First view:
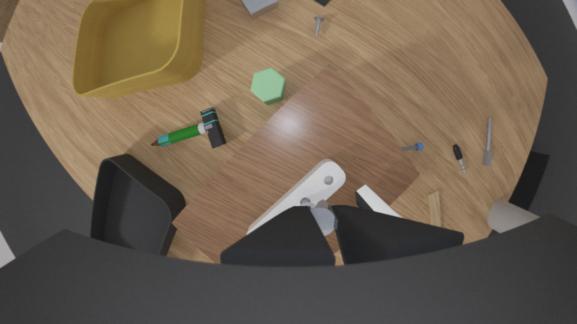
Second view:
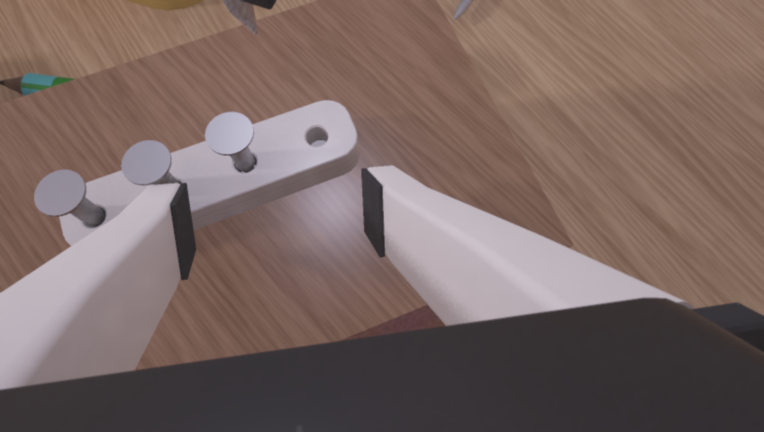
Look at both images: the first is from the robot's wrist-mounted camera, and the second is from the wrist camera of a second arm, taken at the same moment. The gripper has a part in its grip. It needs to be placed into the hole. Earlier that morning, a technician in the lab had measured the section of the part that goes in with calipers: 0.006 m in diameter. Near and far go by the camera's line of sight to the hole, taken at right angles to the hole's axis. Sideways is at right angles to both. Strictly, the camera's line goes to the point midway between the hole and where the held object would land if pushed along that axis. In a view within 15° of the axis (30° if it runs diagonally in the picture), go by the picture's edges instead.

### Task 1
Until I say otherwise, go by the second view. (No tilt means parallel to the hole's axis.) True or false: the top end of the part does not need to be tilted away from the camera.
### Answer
True
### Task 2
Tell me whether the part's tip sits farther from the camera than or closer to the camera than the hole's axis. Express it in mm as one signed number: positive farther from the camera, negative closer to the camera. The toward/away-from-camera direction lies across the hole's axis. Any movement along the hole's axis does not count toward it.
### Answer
7.6
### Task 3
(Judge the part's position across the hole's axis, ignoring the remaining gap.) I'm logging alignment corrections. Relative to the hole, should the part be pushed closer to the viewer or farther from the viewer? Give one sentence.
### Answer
It should be pushed closer to the viewer.
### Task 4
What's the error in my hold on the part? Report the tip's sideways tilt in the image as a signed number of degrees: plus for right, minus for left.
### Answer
9°
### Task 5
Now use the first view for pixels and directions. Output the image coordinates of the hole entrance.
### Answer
(329, 180)
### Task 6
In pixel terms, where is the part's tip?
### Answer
(323, 199)
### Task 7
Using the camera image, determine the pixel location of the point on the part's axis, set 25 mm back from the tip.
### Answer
(319, 220)
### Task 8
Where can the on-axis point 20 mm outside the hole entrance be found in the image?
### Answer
(334, 188)
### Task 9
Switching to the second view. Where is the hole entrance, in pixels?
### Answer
(316, 136)
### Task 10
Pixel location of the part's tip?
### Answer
(256, 32)
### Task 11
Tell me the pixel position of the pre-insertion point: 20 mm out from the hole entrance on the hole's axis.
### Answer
(308, 100)
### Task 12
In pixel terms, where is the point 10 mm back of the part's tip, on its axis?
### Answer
(238, 1)
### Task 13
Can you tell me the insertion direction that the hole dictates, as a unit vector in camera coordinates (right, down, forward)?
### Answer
[0.01, 0.36, 0.93]
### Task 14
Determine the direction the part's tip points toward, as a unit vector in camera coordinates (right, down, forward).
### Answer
[0.20, 0.42, 0.89]
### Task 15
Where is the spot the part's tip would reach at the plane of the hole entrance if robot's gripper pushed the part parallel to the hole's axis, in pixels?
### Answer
(286, 122)
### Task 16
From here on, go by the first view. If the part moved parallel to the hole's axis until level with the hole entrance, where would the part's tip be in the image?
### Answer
(314, 179)
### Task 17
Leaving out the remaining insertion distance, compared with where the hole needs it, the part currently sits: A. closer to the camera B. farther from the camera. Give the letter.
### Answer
A
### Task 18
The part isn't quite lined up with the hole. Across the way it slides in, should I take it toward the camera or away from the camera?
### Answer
away
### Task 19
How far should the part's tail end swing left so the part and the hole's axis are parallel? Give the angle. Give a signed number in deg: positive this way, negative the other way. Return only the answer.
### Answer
-10
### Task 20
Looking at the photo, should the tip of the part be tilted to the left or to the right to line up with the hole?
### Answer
To the left.
